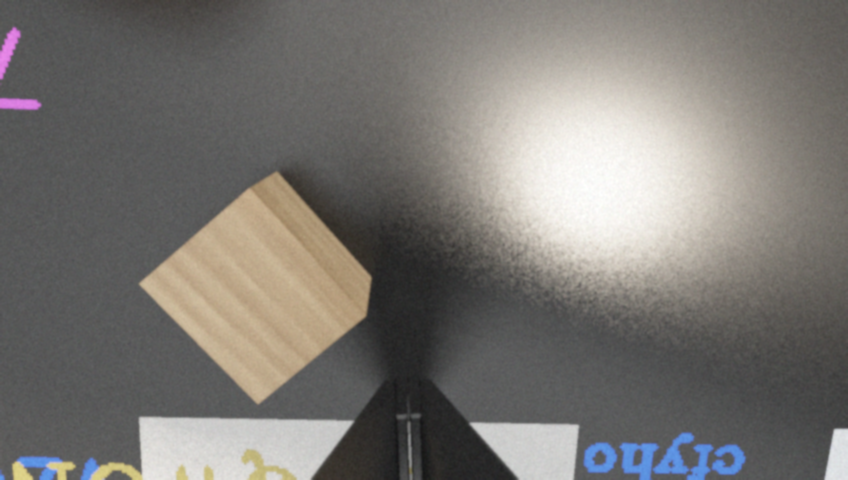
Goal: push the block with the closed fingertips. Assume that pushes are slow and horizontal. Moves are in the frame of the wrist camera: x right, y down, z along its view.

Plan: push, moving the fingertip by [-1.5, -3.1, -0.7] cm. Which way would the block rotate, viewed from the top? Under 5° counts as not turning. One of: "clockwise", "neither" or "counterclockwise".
counterclockwise
